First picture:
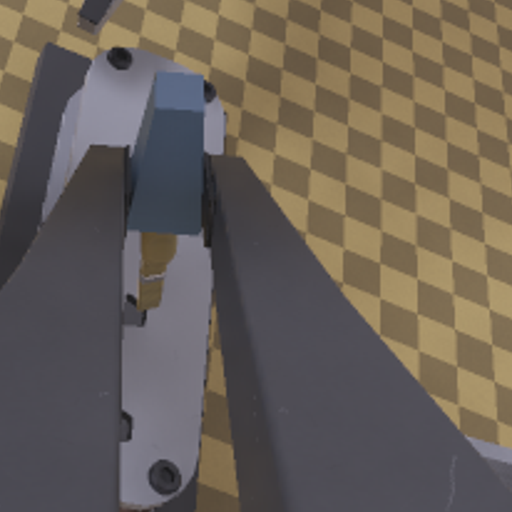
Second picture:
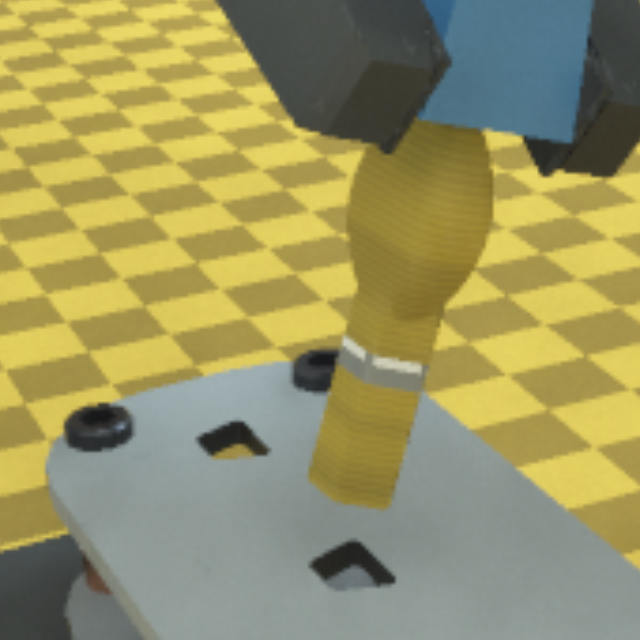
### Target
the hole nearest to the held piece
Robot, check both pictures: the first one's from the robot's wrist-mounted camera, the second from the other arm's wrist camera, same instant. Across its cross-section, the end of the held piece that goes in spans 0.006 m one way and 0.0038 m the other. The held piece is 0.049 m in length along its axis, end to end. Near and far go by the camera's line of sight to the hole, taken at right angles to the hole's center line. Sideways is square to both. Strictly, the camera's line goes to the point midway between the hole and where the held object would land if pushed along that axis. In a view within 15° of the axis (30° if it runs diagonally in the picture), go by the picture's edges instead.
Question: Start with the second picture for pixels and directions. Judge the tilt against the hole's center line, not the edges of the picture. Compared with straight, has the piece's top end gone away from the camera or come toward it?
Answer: Away

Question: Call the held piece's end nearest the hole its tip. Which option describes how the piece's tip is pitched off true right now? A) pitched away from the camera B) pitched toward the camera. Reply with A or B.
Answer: B

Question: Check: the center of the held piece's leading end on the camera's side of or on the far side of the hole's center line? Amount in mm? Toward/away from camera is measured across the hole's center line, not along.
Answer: Far side, 0.1 mm

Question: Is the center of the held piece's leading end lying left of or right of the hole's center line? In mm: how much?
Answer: 0.0 mm
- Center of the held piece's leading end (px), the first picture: [148, 296]
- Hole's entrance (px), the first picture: [135, 312]
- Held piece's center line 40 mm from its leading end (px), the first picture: [173, 136]
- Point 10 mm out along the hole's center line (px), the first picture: [160, 283]
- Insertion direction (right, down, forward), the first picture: [-0.36, 0.60, 0.72]
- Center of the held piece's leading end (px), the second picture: [343, 490]
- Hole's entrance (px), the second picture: [348, 568]
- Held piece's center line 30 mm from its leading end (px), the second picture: [467, 28]
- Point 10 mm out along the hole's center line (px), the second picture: [339, 430]
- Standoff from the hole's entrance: 5.7 mm
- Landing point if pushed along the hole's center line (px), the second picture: [348, 567]
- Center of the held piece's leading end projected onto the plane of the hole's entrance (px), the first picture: [134, 312]
